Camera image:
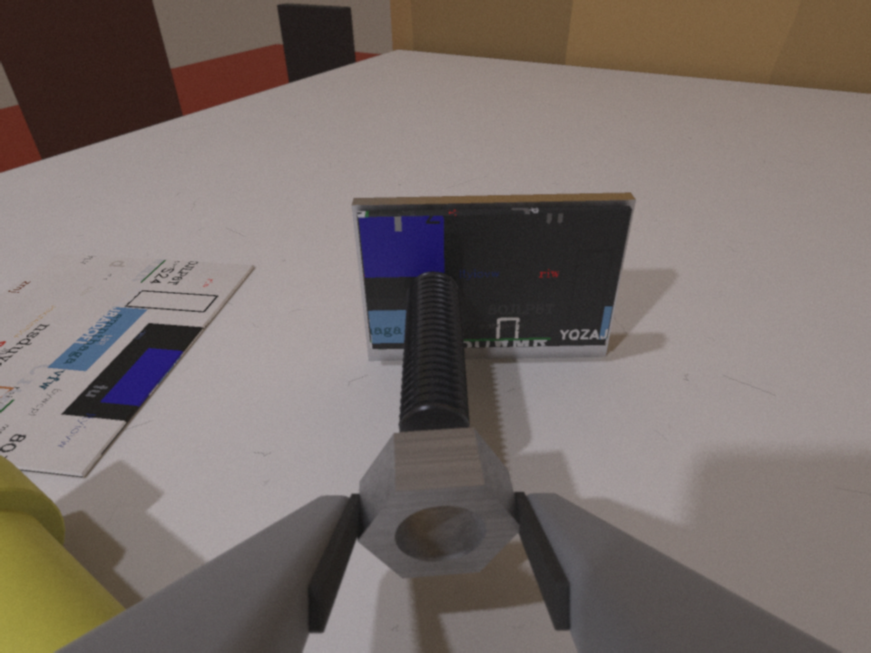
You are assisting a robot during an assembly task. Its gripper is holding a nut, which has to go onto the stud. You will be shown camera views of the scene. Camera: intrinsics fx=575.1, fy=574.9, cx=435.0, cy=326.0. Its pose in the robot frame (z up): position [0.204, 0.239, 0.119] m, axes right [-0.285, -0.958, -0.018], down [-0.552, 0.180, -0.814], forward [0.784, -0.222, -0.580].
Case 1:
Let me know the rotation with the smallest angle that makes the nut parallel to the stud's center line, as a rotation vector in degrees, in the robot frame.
[0, 0, -4]
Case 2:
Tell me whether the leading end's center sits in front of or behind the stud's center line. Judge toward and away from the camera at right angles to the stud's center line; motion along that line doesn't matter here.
in front
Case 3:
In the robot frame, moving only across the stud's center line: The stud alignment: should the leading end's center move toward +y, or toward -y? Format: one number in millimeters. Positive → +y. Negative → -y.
0
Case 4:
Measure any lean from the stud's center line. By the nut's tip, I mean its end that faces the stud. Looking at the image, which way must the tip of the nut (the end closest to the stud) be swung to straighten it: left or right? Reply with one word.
right
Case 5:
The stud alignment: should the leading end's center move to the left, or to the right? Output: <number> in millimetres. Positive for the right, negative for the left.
0
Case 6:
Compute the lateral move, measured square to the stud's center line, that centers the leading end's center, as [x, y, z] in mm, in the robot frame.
[0.0, -0.1, -0.9]
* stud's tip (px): [434, 432]
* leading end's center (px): [434, 475]
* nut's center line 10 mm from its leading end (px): [438, 517]
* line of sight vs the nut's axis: 50°
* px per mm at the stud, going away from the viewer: 3.3
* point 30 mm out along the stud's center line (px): [435, 558]
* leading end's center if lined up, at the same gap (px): [434, 478]
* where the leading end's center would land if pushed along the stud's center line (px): [434, 429]
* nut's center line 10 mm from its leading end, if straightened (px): [434, 518]
